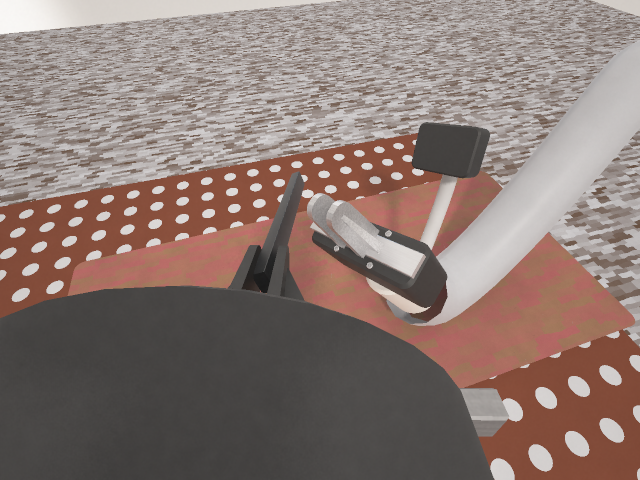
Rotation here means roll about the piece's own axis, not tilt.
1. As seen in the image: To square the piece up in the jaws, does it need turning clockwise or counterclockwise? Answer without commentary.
Clockwise

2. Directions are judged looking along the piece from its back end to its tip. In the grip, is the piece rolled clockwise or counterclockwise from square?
Counterclockwise

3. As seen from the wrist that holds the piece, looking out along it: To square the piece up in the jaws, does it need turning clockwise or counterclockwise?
Clockwise

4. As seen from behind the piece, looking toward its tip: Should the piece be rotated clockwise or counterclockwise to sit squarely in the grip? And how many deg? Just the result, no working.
22° clockwise
